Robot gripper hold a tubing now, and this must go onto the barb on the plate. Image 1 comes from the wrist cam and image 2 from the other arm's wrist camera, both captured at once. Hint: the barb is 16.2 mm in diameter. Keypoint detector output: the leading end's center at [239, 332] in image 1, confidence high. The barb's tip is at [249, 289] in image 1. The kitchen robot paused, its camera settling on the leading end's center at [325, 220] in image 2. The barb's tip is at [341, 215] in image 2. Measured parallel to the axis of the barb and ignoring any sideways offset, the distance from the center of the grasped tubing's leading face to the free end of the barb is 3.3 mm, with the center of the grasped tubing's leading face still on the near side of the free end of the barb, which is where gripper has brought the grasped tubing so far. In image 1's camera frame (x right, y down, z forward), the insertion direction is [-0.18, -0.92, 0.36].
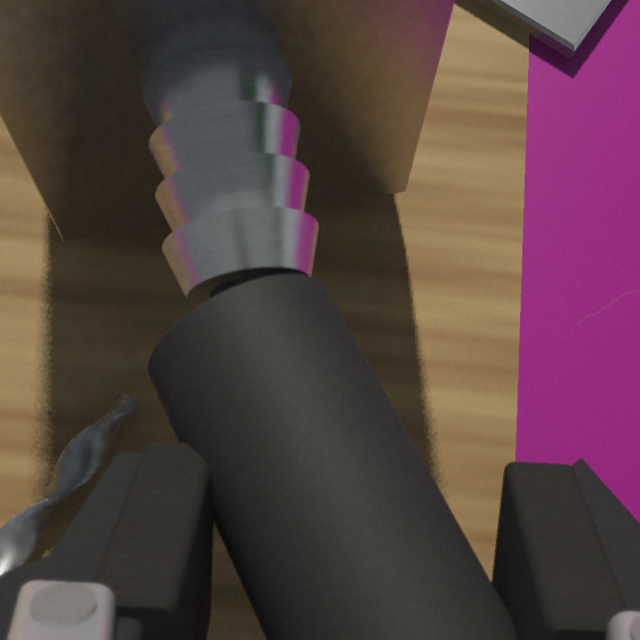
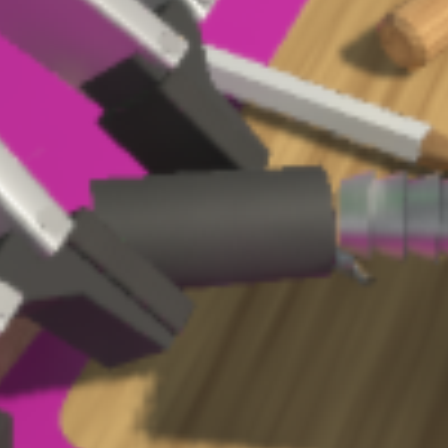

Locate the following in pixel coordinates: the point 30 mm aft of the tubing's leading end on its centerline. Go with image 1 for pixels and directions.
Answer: [373, 600]

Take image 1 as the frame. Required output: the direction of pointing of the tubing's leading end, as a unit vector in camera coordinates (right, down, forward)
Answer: [-0.45, -0.76, 0.46]

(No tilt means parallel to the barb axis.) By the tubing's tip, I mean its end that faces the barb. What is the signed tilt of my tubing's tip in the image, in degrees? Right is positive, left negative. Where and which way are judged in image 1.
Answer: -16°

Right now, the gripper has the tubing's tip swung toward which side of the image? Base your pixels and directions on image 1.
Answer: Left

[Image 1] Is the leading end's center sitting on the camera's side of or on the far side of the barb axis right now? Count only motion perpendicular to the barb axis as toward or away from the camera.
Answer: Far side

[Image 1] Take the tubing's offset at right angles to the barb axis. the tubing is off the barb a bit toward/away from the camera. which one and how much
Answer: away, 3.4 mm

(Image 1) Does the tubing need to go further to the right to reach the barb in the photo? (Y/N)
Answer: Y

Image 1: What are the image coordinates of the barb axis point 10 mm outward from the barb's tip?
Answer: [263, 385]

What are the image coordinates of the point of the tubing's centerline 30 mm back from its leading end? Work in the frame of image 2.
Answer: [153, 233]

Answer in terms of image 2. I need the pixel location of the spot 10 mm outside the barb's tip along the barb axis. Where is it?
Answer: [284, 213]

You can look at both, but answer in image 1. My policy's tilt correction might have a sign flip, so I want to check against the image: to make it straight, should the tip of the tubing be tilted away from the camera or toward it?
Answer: The tip should be tilted toward the camera.

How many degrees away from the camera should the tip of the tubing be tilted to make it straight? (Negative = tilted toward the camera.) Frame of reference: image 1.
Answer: -10°

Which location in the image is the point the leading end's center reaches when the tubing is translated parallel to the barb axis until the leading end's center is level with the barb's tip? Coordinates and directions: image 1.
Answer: [234, 302]

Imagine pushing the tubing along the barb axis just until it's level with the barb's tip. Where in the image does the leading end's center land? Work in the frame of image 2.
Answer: [343, 221]

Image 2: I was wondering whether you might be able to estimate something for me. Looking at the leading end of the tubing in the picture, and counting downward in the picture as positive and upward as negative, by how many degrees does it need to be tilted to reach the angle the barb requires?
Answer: +6°

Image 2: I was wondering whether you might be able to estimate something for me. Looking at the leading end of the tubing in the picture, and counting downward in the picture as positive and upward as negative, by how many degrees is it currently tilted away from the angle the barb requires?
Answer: -6°
